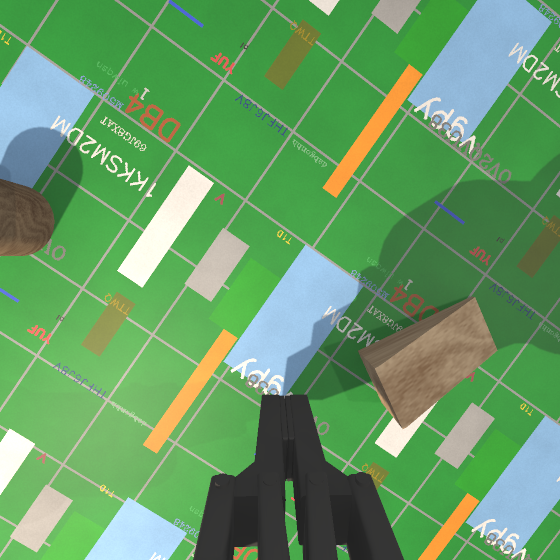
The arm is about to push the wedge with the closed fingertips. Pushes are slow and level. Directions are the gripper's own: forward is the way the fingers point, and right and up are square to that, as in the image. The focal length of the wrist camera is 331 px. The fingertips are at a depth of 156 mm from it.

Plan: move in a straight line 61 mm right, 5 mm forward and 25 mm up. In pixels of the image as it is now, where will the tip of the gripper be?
(412, 361)

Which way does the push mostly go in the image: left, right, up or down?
right

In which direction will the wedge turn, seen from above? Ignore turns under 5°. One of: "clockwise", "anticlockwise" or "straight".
clockwise
